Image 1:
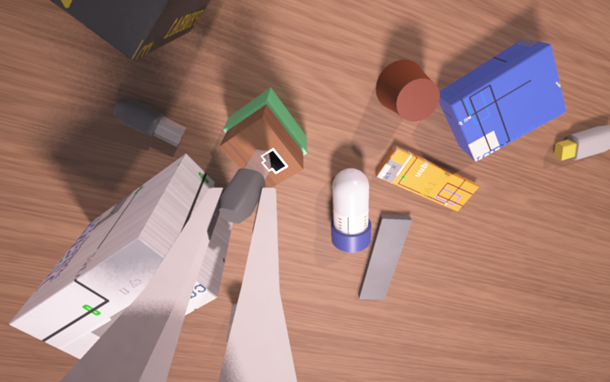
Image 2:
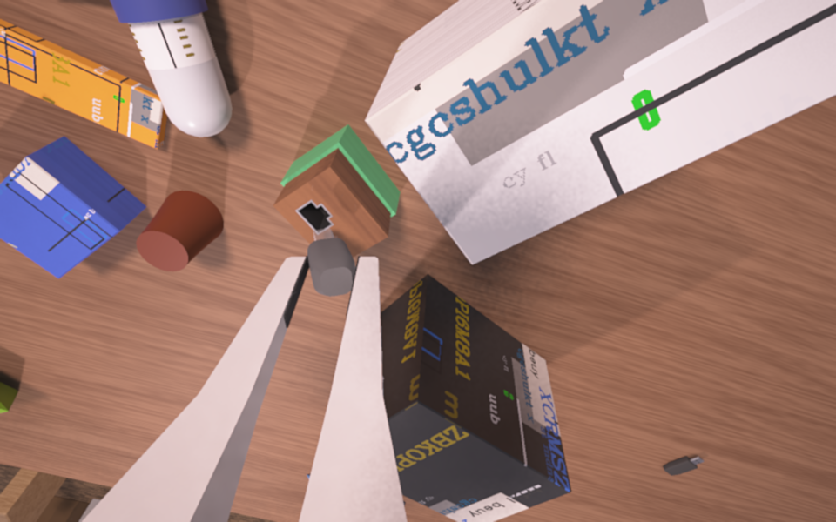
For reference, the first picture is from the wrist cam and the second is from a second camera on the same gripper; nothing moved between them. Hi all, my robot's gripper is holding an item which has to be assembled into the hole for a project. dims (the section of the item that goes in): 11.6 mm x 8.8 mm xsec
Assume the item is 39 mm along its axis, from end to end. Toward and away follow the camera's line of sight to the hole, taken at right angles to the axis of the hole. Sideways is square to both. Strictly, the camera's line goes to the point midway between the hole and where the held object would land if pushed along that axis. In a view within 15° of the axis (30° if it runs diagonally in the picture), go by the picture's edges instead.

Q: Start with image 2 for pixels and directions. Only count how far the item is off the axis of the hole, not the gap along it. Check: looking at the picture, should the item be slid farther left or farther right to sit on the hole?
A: Farther left
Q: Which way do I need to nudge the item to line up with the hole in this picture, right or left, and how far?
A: Left, 7 mm
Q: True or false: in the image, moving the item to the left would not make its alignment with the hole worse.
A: True
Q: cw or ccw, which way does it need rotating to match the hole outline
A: ccw
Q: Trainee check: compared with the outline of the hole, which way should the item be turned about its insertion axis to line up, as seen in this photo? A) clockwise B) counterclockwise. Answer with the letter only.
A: B
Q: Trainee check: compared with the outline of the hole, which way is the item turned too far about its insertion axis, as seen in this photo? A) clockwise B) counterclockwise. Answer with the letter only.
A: A
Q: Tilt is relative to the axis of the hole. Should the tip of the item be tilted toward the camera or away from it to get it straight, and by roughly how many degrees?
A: Toward the camera, 19°
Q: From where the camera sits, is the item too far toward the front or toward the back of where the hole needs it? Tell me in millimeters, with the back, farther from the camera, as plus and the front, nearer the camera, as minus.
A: +4 mm
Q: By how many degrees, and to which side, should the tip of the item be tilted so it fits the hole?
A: 11° to the right
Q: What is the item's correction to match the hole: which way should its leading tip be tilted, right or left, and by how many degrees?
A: Right, 11 degrees
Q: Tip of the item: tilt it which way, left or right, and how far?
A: 11° to the right
